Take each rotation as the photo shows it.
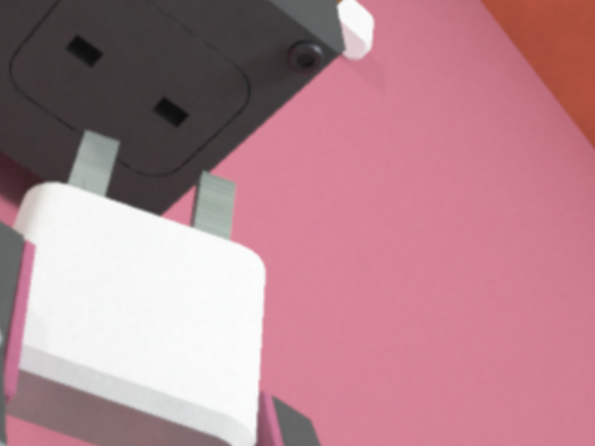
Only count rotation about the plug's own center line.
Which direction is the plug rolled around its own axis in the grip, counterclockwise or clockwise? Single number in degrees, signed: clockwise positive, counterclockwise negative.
-20
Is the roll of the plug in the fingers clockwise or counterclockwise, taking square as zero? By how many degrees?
counterclockwise, 20°
